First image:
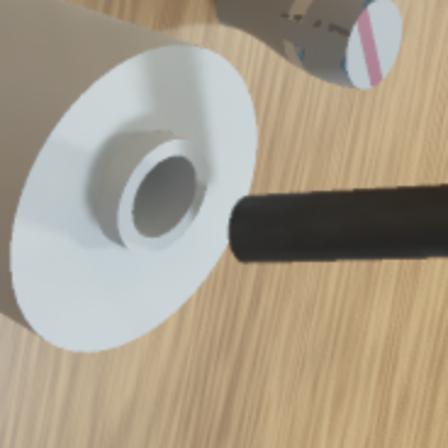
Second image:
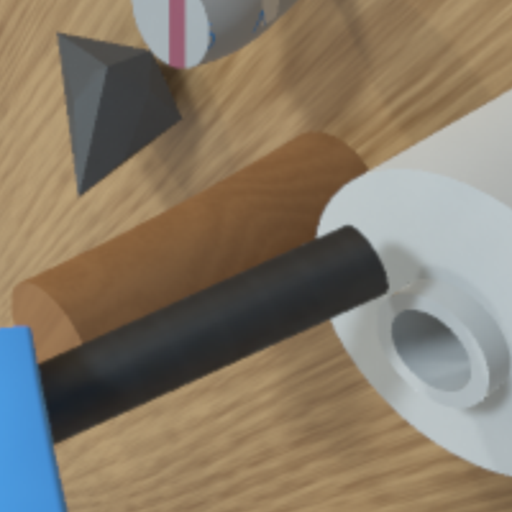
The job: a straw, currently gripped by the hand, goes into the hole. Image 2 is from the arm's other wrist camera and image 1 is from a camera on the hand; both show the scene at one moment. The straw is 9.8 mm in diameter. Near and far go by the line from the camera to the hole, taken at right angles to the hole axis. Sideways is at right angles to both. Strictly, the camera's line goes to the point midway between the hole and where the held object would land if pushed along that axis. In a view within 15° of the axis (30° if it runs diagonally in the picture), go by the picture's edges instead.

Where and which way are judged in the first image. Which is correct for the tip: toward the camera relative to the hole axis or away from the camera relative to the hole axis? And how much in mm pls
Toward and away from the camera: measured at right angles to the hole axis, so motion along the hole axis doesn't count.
15 mm away
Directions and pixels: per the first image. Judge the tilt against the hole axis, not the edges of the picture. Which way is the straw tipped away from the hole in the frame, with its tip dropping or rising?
dropping
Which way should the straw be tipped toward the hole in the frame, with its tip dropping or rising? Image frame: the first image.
rising
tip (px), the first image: (247, 229)
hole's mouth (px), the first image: (165, 196)
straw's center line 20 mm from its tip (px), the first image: (365, 224)
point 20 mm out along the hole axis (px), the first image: (273, 244)
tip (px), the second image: (364, 259)
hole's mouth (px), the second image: (429, 350)
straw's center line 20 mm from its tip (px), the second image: (224, 323)
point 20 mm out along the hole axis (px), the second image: (323, 424)
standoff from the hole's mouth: 4 mm
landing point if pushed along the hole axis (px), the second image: (387, 245)
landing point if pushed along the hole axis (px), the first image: (226, 219)
